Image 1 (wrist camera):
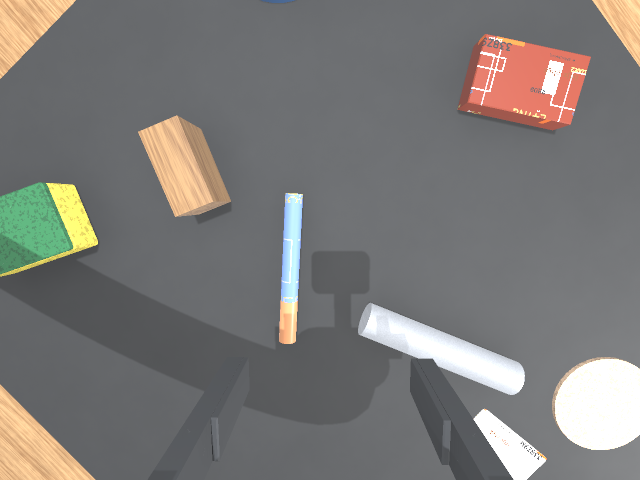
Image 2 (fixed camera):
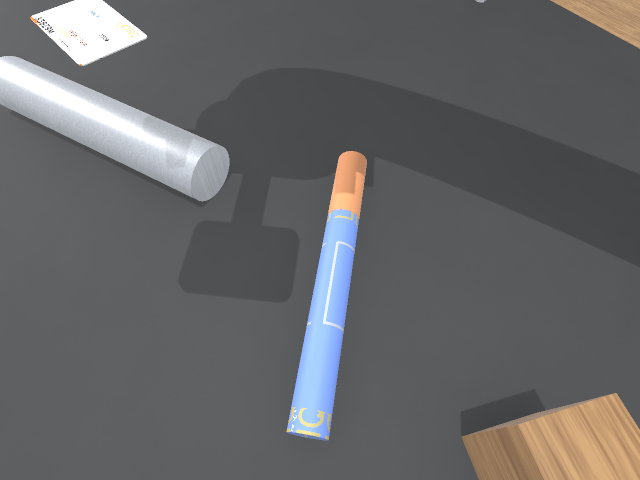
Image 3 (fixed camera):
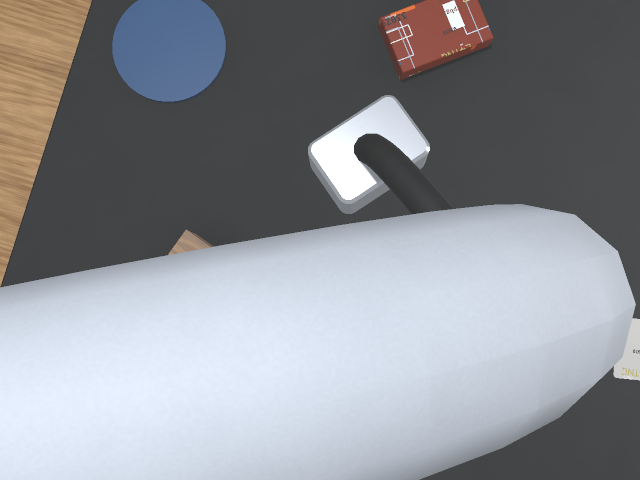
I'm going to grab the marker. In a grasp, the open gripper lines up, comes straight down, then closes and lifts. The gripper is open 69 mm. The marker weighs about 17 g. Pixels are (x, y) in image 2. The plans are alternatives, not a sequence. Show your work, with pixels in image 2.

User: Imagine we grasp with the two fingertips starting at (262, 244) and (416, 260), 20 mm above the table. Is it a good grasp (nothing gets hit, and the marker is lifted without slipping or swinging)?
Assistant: Way in: clear.
Between the pads: nothing. They close 4 mm short of it.
Answer: No.

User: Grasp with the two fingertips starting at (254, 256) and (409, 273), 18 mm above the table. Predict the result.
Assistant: Way in: clear.
Between the pads: nothing. They close 2 mm short of it.
Answer: The fingers miss it, and close on air.
